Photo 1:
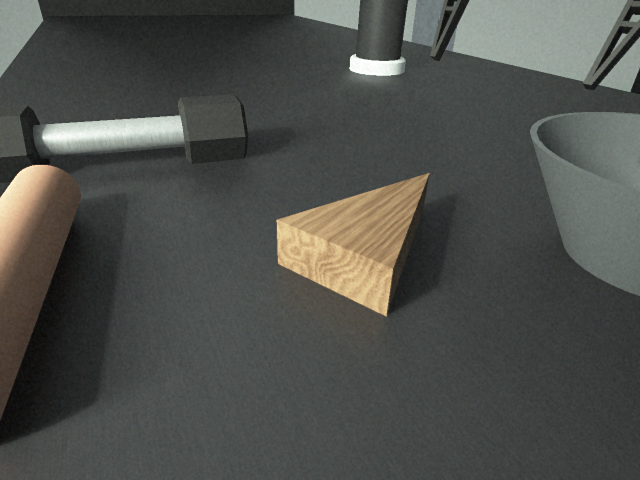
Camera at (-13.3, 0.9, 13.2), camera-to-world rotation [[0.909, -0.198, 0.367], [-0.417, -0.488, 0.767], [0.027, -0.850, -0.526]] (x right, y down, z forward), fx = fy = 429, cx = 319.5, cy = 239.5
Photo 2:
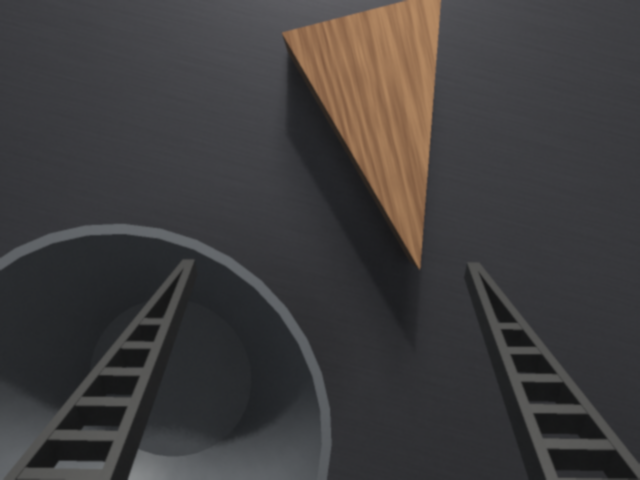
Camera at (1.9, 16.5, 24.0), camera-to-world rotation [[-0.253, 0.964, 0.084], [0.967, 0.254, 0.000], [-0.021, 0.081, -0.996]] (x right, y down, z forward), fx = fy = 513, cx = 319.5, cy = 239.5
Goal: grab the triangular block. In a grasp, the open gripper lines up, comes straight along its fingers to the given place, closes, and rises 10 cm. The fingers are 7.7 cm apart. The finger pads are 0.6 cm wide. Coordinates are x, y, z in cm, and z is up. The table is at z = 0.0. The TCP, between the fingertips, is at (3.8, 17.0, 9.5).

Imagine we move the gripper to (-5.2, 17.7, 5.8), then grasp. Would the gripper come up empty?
Yes

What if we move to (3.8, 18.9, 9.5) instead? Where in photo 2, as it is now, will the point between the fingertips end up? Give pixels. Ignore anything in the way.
(393, 284)

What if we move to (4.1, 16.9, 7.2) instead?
(322, 267)

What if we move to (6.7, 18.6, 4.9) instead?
(350, 334)

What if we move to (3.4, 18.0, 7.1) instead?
(363, 253)
